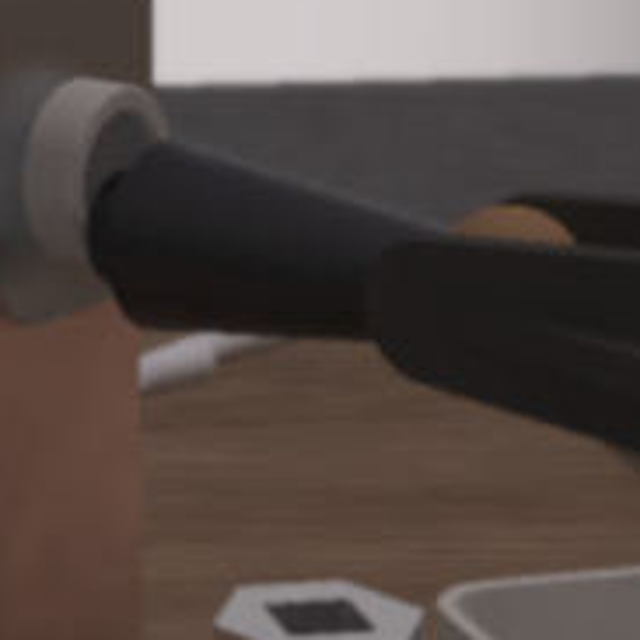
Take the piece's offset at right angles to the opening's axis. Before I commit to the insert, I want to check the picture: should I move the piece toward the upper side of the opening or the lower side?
Move it toward the upper side in the picture.

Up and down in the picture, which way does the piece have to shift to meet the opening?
Up
